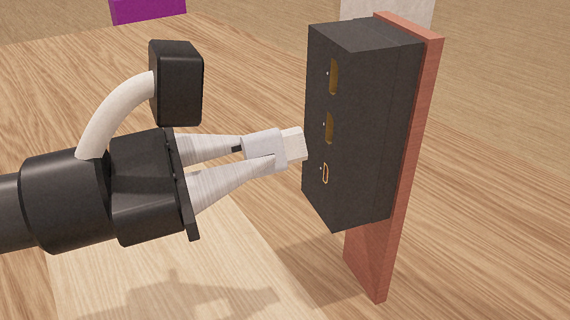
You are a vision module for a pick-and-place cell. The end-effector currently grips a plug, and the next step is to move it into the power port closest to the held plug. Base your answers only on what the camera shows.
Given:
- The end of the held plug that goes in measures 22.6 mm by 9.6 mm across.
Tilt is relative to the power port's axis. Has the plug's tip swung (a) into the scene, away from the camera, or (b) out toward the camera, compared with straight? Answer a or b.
b

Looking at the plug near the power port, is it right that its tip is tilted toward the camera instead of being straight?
Yes

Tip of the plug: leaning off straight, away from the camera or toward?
Toward

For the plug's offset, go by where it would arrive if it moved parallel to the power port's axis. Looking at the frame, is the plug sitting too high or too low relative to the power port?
Too low

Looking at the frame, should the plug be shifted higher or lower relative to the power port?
Higher

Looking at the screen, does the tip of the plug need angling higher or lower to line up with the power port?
Lower

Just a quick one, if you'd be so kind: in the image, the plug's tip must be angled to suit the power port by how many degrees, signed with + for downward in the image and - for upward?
+3°

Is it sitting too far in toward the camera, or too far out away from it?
Too far out away from it

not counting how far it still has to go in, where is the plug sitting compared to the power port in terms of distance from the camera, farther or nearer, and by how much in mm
farther, 3.2 mm

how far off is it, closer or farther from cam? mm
farther, 3.2 mm
